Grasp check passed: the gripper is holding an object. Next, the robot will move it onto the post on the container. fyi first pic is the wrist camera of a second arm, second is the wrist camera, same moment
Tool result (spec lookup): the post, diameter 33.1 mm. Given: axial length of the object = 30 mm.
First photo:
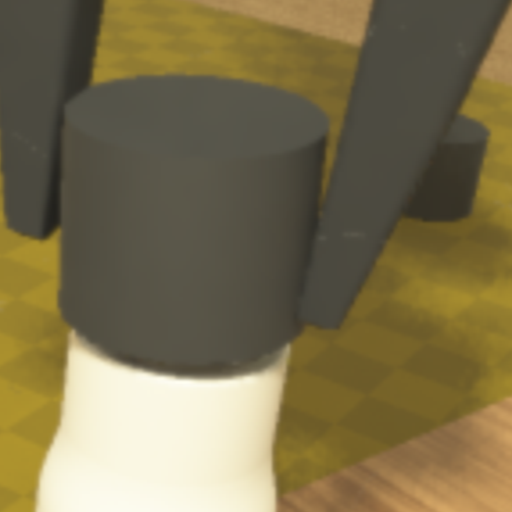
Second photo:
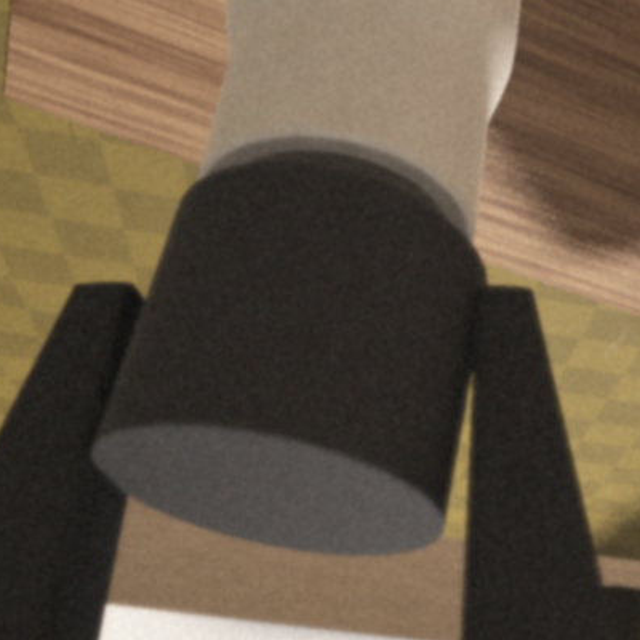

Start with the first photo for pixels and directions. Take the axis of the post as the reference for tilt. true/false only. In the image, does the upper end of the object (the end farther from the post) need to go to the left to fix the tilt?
false
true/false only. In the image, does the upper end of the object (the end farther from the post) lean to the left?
true
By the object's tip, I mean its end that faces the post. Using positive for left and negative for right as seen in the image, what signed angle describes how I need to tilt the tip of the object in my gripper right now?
4°
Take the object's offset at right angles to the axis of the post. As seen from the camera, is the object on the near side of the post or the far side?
near
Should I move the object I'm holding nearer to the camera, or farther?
I should move it farther.
